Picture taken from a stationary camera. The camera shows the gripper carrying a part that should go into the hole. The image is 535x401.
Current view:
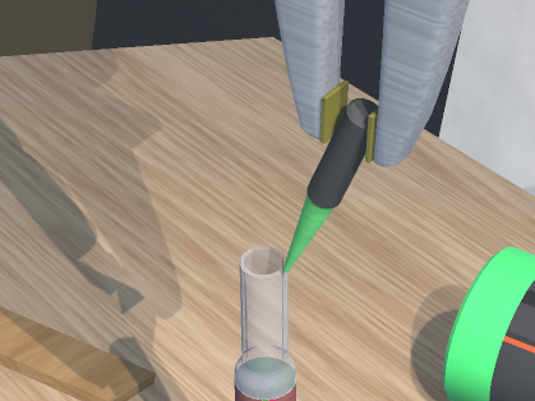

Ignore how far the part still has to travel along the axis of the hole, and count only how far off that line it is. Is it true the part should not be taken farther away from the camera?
No
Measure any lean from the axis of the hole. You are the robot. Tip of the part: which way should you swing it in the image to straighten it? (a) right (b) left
a
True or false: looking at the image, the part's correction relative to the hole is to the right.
False
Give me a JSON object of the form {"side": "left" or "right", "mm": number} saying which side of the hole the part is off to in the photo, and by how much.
{"side": "right", "mm": 6.4}
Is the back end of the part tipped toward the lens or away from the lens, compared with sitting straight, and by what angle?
Toward the lens, 15°
